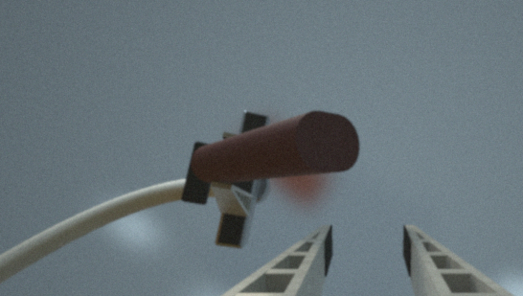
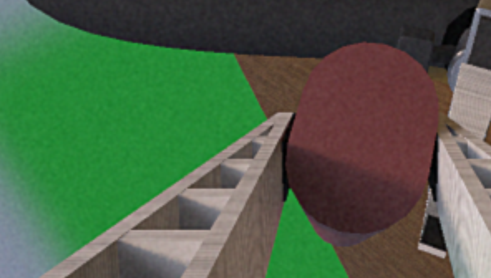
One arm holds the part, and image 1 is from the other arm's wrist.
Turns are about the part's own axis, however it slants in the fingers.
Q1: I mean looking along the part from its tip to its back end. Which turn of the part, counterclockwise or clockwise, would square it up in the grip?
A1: clockwise

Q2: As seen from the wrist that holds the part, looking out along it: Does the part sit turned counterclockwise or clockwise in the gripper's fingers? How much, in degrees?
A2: clockwise, 13.2°

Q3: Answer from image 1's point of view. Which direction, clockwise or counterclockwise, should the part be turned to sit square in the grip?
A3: clockwise

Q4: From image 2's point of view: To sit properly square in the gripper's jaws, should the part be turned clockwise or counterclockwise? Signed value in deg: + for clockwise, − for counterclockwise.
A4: -13.2
